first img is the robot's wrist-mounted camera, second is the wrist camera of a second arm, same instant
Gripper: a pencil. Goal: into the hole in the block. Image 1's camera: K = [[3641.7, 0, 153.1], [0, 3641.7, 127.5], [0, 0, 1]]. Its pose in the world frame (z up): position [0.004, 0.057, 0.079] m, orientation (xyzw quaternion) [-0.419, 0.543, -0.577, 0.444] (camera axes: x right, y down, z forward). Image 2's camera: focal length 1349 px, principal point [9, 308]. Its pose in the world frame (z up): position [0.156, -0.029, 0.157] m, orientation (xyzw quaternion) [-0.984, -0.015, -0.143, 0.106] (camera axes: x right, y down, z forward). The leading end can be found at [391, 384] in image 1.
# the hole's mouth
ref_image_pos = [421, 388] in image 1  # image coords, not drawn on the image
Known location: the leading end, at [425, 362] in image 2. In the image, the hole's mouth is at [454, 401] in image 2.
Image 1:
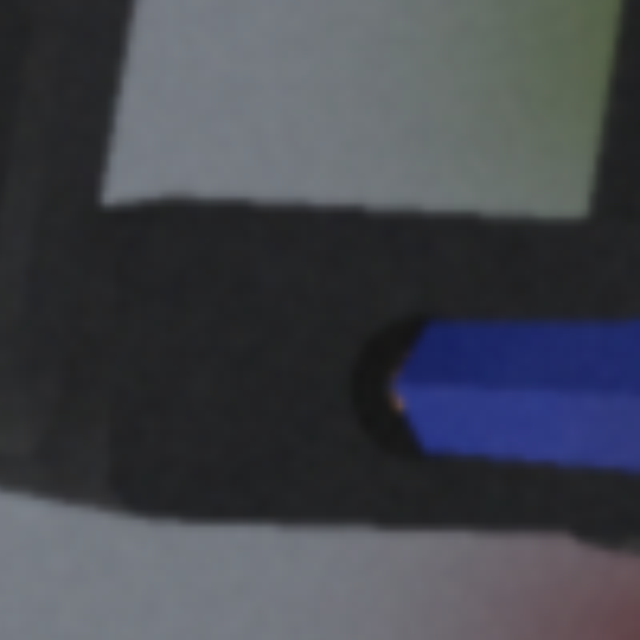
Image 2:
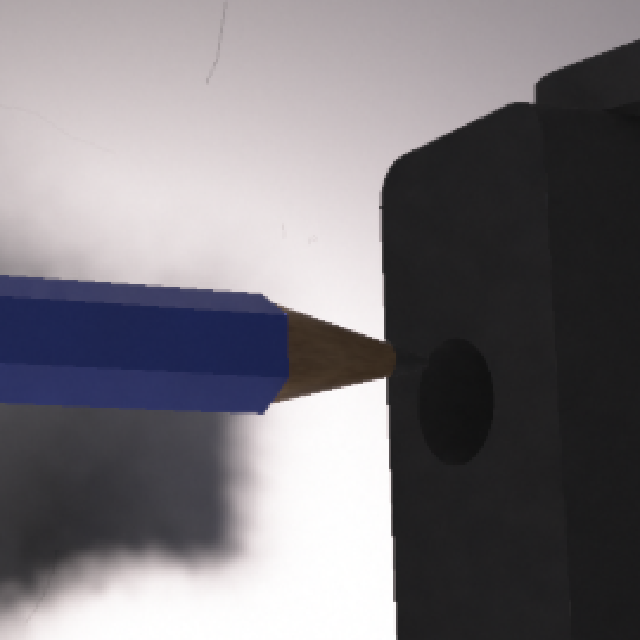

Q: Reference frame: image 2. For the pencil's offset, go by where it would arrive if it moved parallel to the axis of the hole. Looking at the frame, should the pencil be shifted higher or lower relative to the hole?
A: Lower

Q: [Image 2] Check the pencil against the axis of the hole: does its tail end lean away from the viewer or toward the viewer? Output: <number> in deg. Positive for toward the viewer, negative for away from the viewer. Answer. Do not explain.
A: 0.0

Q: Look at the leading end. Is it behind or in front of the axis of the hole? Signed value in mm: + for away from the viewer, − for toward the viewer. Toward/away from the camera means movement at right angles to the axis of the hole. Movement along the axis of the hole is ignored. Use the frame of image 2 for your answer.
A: 0.2

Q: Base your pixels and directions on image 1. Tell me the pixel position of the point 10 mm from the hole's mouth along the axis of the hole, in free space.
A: [477, 391]

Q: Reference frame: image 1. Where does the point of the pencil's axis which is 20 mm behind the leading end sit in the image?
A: [509, 389]

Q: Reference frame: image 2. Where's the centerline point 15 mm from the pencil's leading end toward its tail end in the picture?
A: [227, 351]

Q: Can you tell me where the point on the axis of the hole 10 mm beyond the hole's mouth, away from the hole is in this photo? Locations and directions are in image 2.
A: [325, 395]

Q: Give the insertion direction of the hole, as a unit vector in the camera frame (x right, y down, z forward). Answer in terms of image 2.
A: [0.96, 0.06, 0.28]

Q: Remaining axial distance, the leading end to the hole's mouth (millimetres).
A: 2.3 mm

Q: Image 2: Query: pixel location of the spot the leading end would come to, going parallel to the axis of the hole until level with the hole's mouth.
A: [453, 364]

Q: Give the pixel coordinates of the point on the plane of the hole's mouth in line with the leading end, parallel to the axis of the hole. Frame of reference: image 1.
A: [379, 384]
